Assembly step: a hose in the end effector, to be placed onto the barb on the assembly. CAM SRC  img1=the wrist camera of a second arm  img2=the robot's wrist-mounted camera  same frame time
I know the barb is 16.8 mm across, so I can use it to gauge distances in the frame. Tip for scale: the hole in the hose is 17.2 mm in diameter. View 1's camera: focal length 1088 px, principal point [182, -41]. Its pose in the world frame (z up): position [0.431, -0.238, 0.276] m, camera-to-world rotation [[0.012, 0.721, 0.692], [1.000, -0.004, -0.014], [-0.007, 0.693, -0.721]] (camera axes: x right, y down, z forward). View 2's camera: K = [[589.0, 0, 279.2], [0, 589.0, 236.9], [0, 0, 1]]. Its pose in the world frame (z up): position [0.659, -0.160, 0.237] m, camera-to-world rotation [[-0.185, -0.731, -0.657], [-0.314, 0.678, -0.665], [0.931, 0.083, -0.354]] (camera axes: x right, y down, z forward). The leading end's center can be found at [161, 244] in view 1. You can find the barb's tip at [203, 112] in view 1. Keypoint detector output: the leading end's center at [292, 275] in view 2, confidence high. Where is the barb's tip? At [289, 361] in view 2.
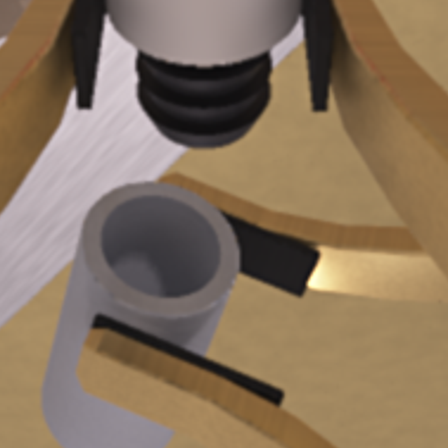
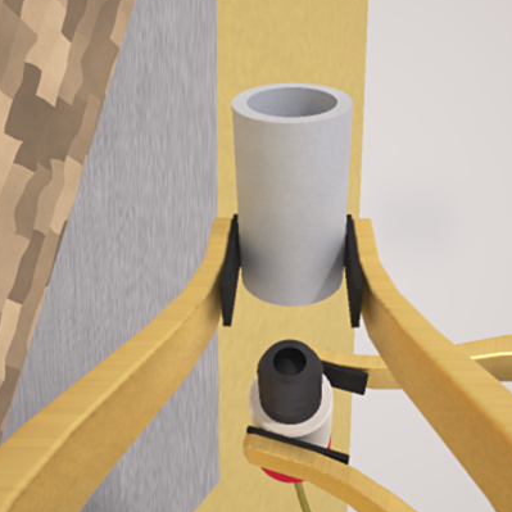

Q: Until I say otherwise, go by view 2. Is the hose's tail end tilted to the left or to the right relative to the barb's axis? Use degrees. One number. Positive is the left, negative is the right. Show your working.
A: Leading end at [292, 275]
30 mm back along its center line: [292, 152]
If it were straight, that would be at [290, 170]
The difference has a component of 2.2 px to the right
At about 5.17 px/mm, that's 2.2 / 5.17 = 0.4 mm
Its tail end leans asin(0.4 / 30) = 1° that way, so its leading end points to the left
=> -1

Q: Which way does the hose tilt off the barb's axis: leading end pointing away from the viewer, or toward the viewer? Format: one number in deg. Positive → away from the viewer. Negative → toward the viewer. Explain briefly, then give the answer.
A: If it were straight, the hose would be seen about 41° from end-on
It's seen about 55° from end-on
Its tail end leans 55 - 41 = 14° away from the viewer, so its leading end points toward the viewer
=> -14

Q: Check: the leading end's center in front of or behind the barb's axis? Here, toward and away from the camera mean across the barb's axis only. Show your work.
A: View 2: leading end at [292, 275], barb at [289, 361]
View 1: leading end at [161, 244], barb at [203, 112]
Let g be the gap along the axis, d the offset away from view 2's camera, and s the offset to the right in view 2
s ≈ 1.0 mm
In view 2 it looks 18.8 mm out along the axis: 0.55 g + 0.84 d - 0.01 s = 18.8
In view 1 it looks 18.2 mm out along the axis: 0.74 g - 0.21 d + 0.64 s = 18.2
Solving: g = 25.4 mm, d = 5.8 mm
=> behind
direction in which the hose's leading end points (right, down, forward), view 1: [0.21, -0.77, -0.60]
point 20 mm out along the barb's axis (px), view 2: [288, 311]
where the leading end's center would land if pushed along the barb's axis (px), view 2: [293, 341]
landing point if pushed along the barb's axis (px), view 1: [156, 107]
